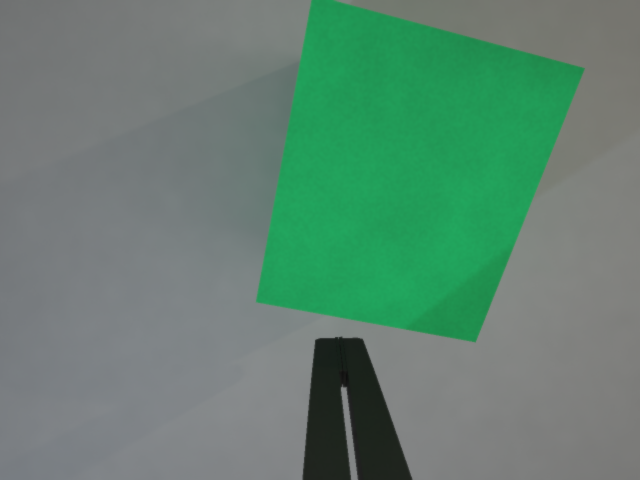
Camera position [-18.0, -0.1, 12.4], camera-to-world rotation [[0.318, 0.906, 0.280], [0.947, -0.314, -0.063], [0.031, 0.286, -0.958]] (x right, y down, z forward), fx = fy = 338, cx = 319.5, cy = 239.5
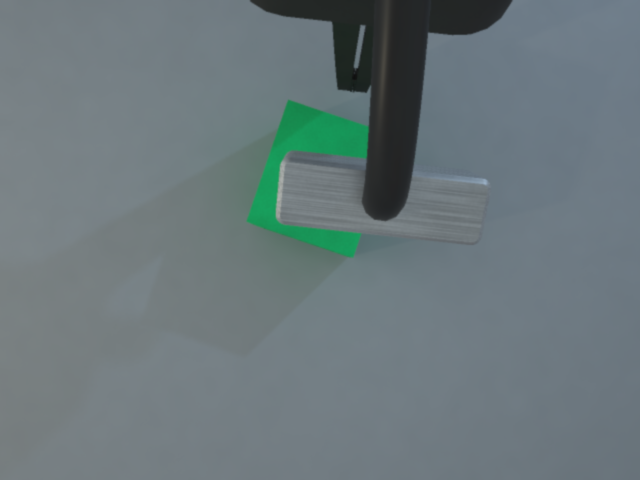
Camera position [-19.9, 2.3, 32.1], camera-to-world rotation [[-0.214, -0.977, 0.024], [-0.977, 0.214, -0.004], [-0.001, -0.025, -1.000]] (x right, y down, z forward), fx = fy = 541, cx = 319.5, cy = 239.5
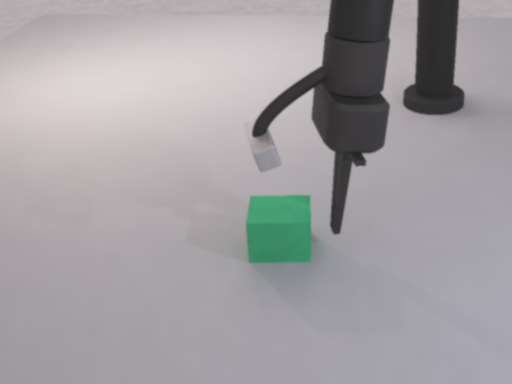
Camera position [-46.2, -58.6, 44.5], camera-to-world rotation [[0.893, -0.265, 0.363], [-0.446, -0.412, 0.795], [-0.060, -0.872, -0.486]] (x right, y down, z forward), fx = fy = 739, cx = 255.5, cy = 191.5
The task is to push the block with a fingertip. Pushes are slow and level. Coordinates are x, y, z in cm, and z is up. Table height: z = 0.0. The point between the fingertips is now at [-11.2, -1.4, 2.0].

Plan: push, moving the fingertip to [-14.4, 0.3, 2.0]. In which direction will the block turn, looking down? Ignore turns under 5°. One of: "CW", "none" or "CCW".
none

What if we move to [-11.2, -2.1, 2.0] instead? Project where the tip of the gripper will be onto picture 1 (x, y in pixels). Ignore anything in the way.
[320, 349]

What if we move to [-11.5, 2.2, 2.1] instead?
[435, 307]

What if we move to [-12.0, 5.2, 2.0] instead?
[518, 266]
